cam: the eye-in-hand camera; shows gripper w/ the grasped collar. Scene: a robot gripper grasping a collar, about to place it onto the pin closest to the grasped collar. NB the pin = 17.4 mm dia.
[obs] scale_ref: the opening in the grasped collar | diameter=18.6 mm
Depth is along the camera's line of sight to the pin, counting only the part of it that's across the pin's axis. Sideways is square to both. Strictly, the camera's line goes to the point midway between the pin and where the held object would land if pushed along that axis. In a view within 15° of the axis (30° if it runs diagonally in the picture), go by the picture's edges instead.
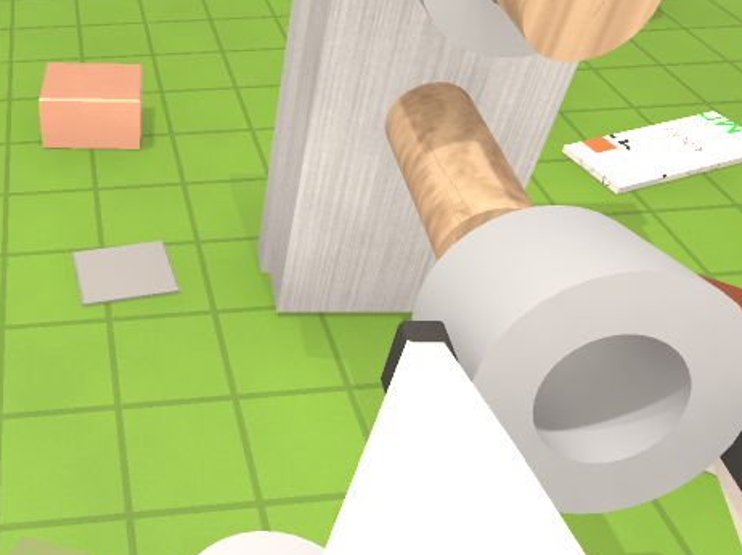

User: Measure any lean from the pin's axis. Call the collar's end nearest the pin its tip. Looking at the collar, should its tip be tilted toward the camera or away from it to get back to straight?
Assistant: toward
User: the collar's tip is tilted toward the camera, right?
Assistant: no
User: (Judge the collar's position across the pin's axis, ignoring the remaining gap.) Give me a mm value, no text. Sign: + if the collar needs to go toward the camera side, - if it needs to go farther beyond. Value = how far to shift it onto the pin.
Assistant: -4
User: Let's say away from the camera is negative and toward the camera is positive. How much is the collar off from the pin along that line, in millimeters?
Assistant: +4 mm
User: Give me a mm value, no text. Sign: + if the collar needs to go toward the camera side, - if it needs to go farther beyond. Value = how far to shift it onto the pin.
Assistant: -4
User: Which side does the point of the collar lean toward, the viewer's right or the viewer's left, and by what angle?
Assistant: The viewer's left, 10.0°
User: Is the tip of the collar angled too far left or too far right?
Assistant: Too far left
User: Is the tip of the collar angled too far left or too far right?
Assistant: Too far left
